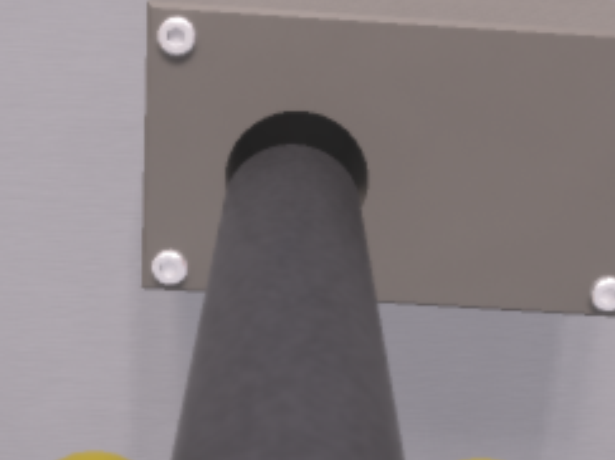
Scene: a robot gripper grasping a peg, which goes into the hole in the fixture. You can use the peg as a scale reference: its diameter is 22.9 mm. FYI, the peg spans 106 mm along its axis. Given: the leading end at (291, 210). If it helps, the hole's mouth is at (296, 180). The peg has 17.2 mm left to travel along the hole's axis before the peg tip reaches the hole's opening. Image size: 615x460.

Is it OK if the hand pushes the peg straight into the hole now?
Yes. It's lined up and straight, so guide it straight in.
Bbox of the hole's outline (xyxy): [225, 110, 368, 247]
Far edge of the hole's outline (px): (296, 247)
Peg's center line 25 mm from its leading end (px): (291, 266)
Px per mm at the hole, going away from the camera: 5.2
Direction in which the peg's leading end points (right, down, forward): [0.01, -0.31, 0.95]
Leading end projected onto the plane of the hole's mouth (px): (292, 178)
